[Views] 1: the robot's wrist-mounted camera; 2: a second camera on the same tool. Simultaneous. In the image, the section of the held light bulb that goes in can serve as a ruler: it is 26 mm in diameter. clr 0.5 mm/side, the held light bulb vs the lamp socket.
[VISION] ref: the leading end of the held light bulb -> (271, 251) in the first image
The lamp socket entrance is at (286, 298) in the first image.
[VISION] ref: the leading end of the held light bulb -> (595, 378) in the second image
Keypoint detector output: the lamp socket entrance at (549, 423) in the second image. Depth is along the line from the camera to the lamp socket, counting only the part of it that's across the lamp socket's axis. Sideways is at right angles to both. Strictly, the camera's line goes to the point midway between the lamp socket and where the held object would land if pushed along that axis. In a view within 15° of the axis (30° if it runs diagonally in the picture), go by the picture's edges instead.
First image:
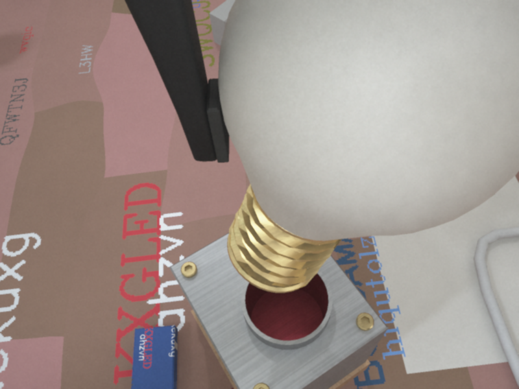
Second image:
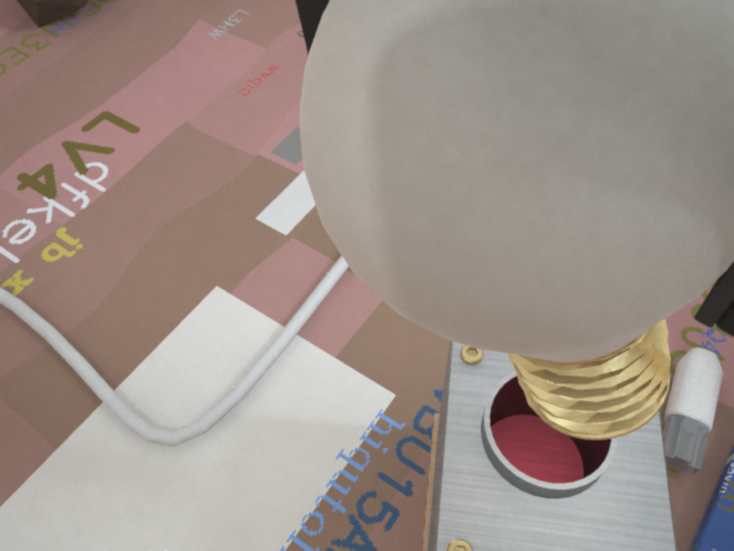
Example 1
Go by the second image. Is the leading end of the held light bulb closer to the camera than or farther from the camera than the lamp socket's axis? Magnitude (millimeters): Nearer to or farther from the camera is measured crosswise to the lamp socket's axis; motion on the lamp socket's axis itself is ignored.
3 mm closer

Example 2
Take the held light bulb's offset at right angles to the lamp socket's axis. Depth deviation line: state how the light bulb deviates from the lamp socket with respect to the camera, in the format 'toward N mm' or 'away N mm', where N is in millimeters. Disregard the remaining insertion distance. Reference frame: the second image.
toward 3 mm

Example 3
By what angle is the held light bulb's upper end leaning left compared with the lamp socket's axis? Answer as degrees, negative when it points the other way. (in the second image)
+21

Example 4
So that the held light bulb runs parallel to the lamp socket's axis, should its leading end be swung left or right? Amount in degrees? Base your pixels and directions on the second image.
21° left
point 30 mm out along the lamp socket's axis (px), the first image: (286, 261)
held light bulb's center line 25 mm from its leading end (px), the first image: (305, 194)
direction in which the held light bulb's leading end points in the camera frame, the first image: [-0.29, 0.61, 0.74]
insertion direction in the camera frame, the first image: [0.06, 0.52, 0.85]
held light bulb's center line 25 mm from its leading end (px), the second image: (572, 294)
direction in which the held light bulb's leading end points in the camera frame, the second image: [0.38, 0.63, 0.68]
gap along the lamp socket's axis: 31 mm
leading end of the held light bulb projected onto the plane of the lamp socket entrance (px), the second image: (559, 442)
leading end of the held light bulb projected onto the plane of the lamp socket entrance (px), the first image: (274, 291)

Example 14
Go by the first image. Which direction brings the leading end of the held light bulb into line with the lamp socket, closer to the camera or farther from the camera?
closer

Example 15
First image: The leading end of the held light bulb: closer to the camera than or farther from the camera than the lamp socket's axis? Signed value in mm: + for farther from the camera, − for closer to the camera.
+3
